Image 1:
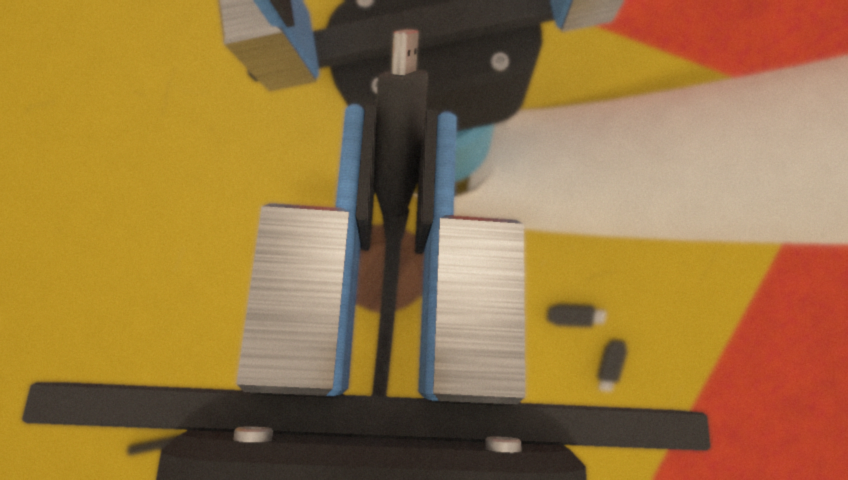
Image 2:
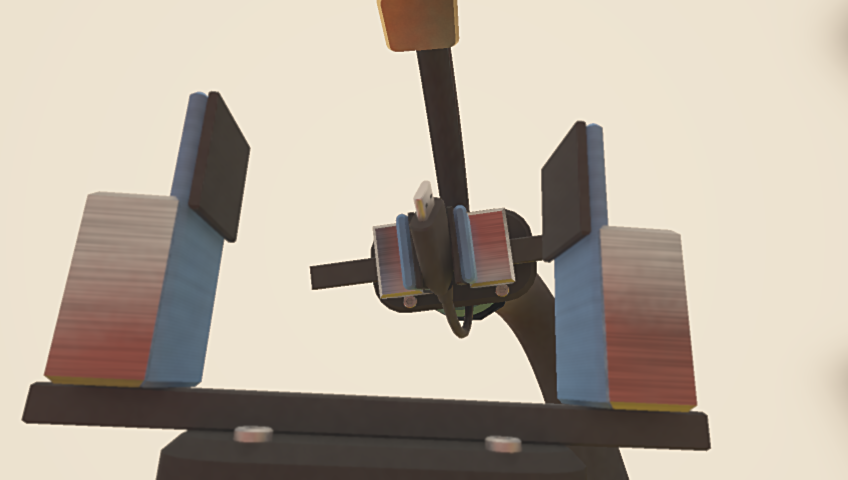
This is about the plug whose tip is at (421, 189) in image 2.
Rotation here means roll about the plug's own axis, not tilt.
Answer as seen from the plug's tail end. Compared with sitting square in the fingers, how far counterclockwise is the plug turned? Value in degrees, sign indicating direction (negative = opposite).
+18.3
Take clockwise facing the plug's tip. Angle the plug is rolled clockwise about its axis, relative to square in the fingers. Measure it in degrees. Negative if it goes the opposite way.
+18.3
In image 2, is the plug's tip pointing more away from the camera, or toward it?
toward
